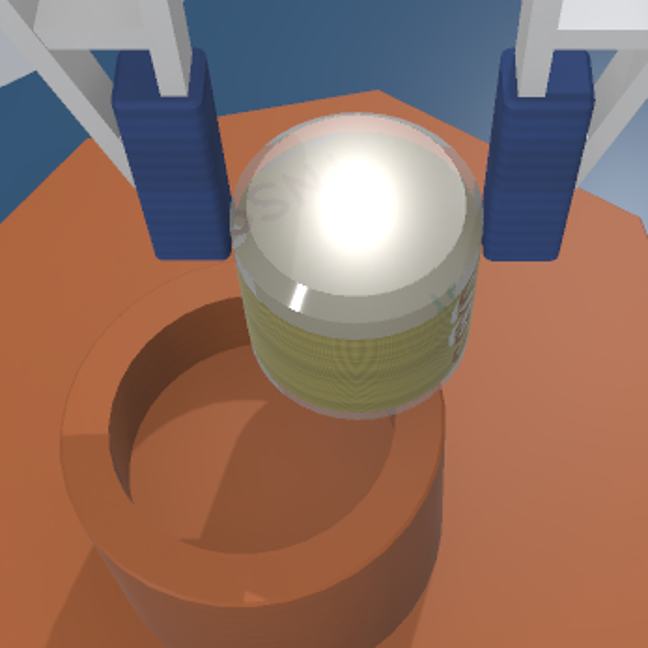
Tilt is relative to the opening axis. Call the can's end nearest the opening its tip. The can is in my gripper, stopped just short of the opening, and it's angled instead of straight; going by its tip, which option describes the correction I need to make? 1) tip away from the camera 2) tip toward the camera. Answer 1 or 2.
2

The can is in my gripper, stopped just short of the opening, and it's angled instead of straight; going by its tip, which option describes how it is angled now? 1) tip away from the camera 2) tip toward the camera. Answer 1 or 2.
1

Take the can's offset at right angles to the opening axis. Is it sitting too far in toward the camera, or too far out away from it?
Too far out away from it

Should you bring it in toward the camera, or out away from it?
In toward the camera

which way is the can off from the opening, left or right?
right
